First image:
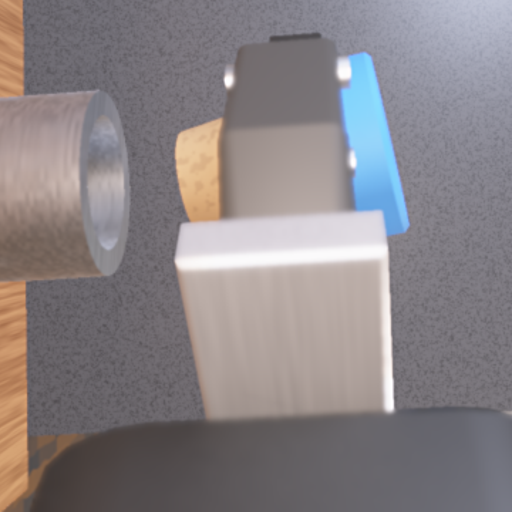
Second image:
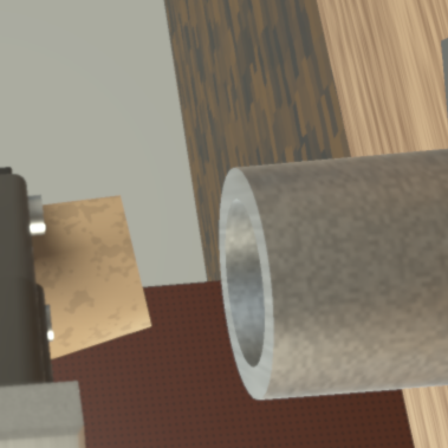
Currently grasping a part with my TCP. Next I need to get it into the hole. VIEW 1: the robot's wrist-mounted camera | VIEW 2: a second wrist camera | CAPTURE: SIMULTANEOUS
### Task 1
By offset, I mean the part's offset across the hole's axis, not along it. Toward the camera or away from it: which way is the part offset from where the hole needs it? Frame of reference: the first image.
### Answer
Away
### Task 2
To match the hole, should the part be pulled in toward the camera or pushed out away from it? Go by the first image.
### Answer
Pulled in
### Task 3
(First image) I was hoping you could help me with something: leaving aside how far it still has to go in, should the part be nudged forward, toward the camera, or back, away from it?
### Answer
forward
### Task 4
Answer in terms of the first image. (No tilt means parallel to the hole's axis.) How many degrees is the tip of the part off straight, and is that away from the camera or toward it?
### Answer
5°, away from the camera
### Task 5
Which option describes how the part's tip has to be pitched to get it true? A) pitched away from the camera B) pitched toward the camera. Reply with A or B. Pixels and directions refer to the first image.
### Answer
B
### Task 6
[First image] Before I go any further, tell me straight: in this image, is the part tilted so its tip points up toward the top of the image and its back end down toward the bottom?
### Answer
No
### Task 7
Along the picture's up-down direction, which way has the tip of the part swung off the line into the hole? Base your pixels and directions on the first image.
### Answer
Downward
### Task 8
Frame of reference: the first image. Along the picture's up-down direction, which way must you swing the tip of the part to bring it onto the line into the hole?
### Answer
Upward
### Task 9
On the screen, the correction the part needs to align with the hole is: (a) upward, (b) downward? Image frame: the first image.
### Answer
(a) upward
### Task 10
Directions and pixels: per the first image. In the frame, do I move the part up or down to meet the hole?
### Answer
up
